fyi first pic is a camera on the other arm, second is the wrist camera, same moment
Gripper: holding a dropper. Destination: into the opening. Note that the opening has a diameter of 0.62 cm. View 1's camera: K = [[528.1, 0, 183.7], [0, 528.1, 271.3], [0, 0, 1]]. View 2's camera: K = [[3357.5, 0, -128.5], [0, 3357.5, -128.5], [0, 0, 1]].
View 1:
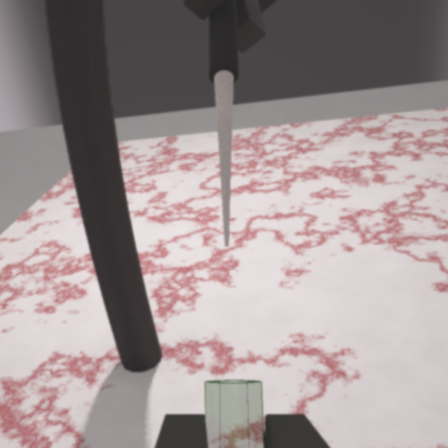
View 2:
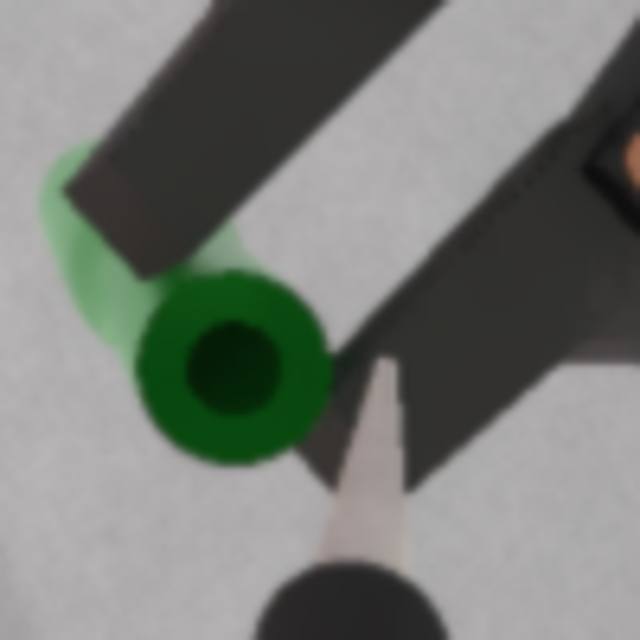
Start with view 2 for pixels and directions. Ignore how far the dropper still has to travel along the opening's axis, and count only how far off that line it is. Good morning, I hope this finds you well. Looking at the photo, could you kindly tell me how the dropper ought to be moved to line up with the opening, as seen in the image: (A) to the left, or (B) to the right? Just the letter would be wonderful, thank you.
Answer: A

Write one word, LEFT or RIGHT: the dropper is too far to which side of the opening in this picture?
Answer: RIGHT

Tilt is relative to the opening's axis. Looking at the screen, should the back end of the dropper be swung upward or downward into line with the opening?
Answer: upward

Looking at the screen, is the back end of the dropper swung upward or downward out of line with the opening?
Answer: downward

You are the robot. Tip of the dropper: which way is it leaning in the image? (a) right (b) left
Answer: a

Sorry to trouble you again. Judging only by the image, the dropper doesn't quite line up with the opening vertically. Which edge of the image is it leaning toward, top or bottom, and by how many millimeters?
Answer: Top, 3.5 mm

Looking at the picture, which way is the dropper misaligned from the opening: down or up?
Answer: Up

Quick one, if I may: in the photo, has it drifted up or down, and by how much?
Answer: Up, 3.5 mm
